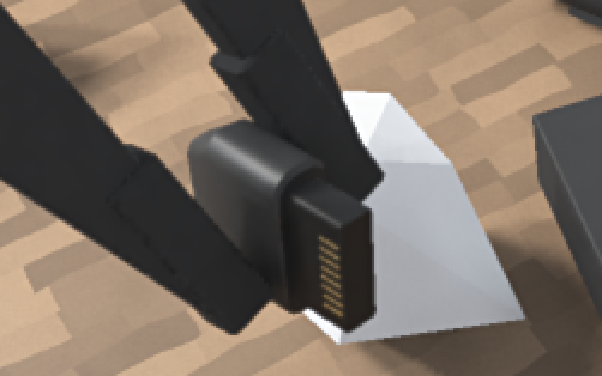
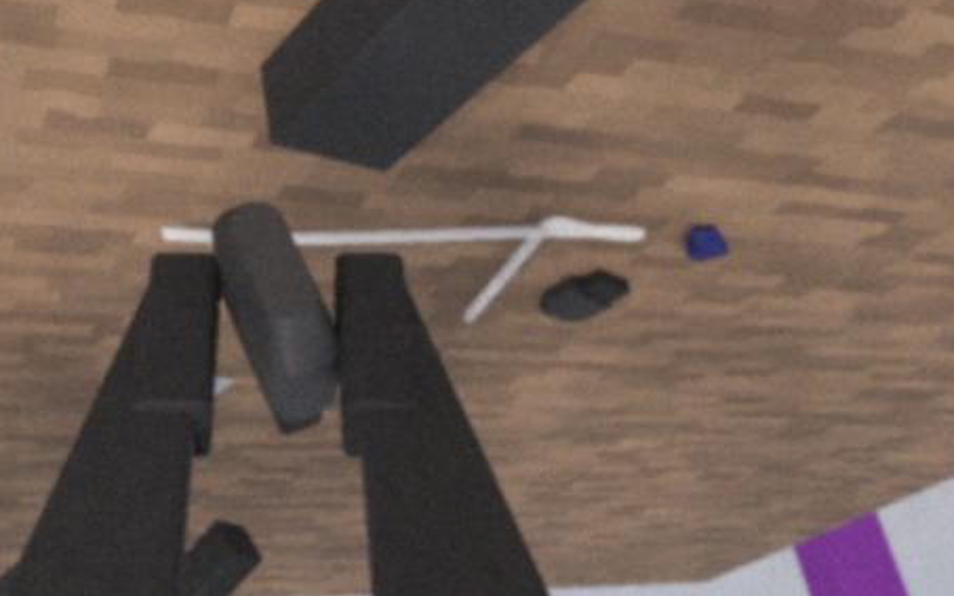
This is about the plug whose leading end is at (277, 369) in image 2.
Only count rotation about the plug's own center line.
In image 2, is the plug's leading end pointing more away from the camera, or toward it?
away

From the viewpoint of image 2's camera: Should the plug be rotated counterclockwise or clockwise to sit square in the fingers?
clockwise
